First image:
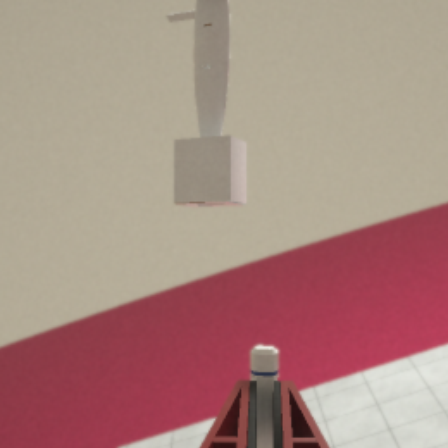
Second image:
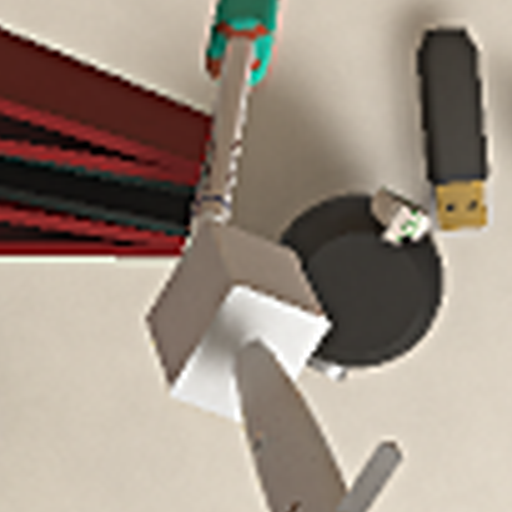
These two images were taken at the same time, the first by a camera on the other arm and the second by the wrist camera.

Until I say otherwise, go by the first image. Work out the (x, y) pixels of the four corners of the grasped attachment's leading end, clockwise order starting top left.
[172, 204], [229, 201], [247, 205], [192, 207]

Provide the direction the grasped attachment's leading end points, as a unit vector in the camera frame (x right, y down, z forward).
[0.00, 0.99, 0.14]

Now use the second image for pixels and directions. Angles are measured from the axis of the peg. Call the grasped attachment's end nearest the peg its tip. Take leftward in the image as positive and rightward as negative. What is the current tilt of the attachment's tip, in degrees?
16°

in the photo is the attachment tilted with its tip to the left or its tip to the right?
left

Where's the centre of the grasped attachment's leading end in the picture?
[219, 286]

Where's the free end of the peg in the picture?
[205, 241]

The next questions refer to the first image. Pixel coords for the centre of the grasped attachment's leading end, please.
[210, 204]

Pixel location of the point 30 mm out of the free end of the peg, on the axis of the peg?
[265, 214]

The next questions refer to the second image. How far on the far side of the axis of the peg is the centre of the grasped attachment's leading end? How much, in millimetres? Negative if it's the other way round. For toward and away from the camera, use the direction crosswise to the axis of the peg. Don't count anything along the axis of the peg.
-12

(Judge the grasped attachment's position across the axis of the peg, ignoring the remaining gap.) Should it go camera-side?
No.

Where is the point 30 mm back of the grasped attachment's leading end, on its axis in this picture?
[290, 457]

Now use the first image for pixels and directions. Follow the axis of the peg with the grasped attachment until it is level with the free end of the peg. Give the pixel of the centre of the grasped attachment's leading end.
[212, 344]

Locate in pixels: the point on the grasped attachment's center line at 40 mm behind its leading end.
[211, 23]

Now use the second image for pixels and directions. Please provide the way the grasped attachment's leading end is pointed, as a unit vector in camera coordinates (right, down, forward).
[-0.30, -0.61, 0.74]

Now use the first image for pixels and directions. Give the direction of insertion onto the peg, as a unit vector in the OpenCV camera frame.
[-0.02, 0.92, 0.40]

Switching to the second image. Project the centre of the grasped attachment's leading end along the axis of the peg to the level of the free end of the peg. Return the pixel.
[240, 152]

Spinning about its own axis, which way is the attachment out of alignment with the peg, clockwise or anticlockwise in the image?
It's out clockwise.

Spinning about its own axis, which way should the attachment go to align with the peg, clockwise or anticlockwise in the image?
It should go anticlockwise.

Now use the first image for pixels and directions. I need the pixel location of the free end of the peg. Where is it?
[264, 347]

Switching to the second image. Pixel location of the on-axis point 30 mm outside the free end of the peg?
[183, 375]

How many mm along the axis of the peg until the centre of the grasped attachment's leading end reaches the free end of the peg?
32 mm

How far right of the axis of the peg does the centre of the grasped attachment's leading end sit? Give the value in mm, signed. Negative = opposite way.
2

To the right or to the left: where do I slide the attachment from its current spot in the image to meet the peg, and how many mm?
To the left, 2 mm

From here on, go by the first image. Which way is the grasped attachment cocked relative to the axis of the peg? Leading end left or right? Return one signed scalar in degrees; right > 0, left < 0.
0
